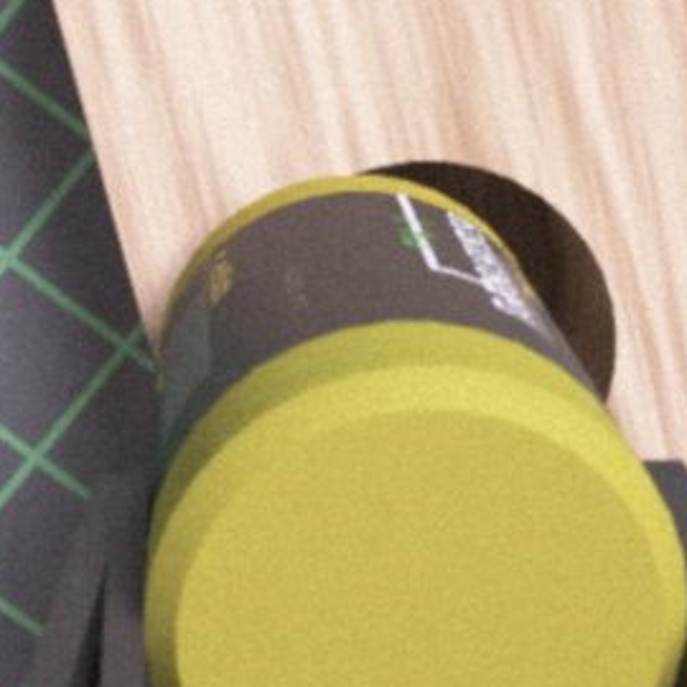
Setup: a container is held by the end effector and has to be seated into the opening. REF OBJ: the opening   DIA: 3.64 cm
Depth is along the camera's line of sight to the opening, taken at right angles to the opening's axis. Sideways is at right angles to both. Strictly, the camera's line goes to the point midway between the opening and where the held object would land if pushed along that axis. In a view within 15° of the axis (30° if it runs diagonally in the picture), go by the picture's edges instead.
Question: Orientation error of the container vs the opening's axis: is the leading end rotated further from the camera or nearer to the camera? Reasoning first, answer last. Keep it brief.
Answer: If it were straight, the container would be seen about 20° from end-on
It's seen about 22° from end-on
Its tail end leans 22 - 20 = 2° further from the camera, so its leading end points nearer to the camera
Answer: nearer
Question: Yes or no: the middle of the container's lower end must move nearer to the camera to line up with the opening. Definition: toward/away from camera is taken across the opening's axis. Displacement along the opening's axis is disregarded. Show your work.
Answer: Leading end at (347,352), opening at (422,352)
Gap along the axis ≈ 0.7 mm
Pushed straight in, it lands at (346,349)
Its miss has a component of 28.3 px nearer to the camera
Scale that way ≈ 10.32 px/mm
Offset = 28.3 / 10.32 = 2.7 mm
Answer: no
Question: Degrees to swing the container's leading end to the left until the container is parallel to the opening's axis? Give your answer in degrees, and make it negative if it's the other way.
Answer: +1
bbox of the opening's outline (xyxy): [227, 161, 616, 535]
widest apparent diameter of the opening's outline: 393 px
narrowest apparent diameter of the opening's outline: 371 px
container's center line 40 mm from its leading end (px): (403,570)
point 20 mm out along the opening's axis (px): (458,435)
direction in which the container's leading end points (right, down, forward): [-0.04, -0.21, 0.98]
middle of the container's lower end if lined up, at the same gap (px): (423,354)
